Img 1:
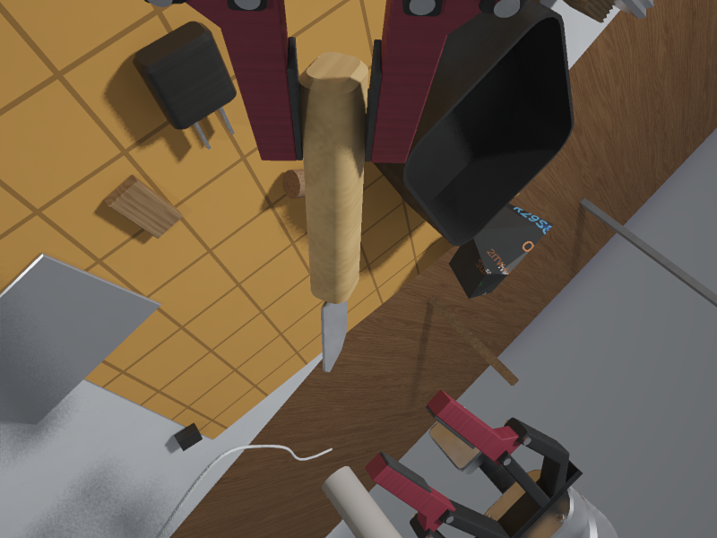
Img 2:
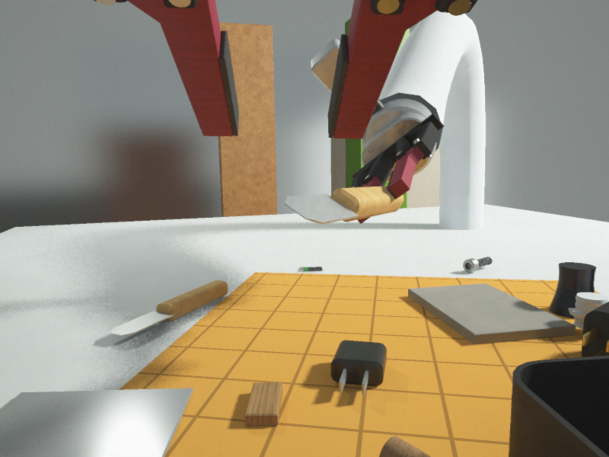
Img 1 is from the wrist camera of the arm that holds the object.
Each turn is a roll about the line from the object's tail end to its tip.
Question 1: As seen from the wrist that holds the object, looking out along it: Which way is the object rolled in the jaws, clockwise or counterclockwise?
clockwise
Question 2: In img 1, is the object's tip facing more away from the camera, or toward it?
away
